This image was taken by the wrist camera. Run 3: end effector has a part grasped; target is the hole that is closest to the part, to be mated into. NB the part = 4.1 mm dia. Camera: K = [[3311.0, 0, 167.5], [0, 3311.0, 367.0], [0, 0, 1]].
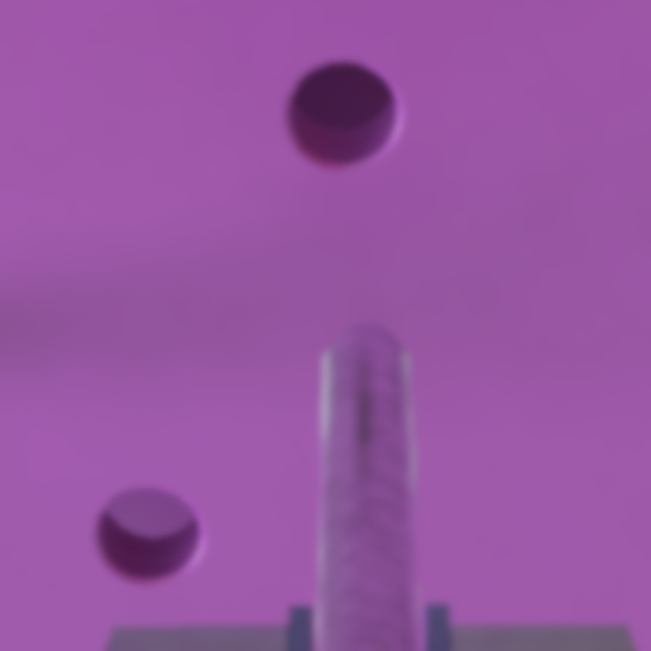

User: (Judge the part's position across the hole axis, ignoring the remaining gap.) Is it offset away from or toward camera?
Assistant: Away
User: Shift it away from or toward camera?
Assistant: Toward
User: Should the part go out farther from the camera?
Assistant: No
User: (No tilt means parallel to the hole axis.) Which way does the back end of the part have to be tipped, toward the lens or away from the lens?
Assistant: Toward the lens
